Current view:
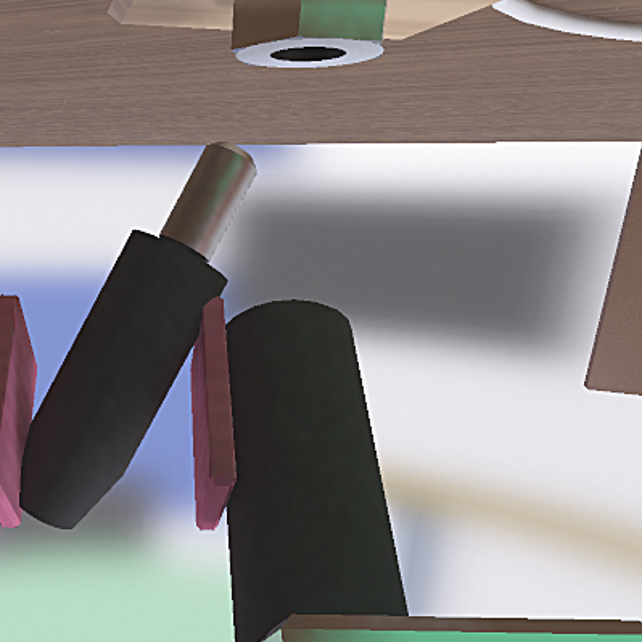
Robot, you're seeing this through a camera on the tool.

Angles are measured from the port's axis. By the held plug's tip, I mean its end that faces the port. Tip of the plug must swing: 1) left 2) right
1
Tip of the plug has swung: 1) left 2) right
2
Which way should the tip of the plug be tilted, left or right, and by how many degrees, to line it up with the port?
Left, 24.1 degrees
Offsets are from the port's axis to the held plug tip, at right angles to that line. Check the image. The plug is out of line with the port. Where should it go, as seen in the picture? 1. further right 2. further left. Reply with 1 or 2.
1
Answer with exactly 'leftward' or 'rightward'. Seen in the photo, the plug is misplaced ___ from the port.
leftward
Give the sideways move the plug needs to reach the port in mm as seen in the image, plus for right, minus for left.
+5.6 mm
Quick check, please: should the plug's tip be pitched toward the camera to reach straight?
Yes
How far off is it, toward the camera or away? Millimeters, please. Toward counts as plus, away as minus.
-3.4 mm
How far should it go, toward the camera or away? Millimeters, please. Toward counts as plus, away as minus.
+3.4 mm
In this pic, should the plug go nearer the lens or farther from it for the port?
Nearer
